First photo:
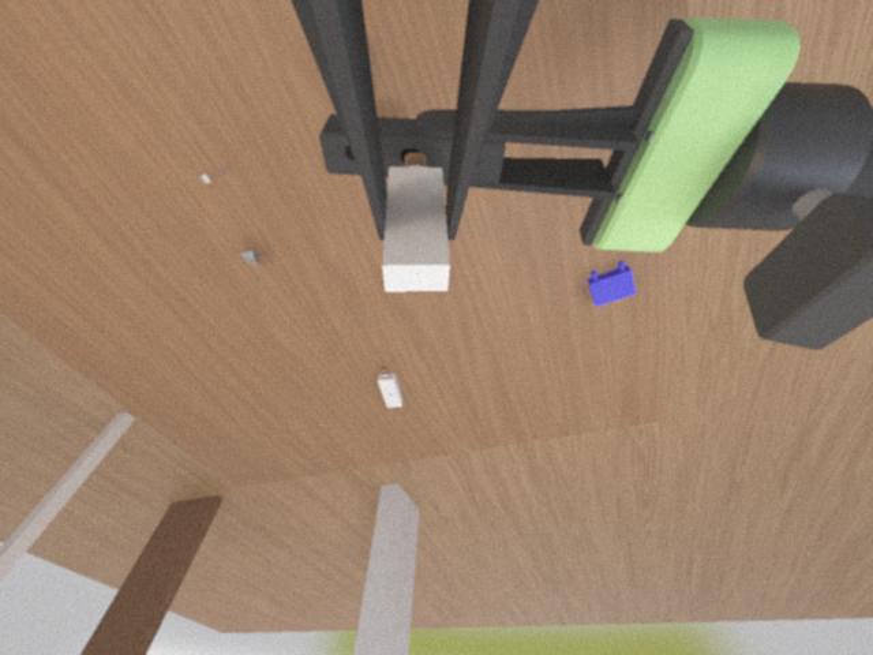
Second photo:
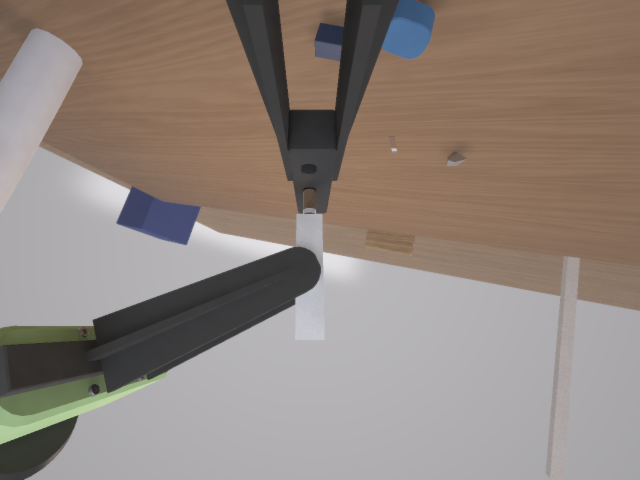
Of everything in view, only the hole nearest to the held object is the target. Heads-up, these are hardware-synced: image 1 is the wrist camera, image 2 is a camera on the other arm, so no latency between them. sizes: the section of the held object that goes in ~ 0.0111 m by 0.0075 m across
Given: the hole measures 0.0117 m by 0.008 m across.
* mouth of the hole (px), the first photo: [411, 156]
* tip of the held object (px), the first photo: [415, 159]
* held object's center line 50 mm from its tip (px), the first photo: [416, 221]
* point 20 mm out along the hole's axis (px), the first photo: [406, 178]
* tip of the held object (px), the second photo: [309, 192]
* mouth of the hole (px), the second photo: [309, 191]
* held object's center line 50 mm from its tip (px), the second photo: [309, 273]
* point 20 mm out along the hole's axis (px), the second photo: [309, 222]
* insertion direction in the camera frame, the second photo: [0.00, -0.98, 0.19]
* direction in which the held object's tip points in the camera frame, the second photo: [-0.01, -0.96, 0.29]
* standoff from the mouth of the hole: 2.2 mm
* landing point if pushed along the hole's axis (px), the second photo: [309, 189]
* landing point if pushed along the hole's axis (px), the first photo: [416, 157]
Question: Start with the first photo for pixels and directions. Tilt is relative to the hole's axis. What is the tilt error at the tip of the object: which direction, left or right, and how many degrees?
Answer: Left, 6°
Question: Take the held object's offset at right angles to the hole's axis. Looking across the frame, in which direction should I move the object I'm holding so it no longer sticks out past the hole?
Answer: To the left.
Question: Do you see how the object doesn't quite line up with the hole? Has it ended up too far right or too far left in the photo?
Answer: It's ended up too far right.
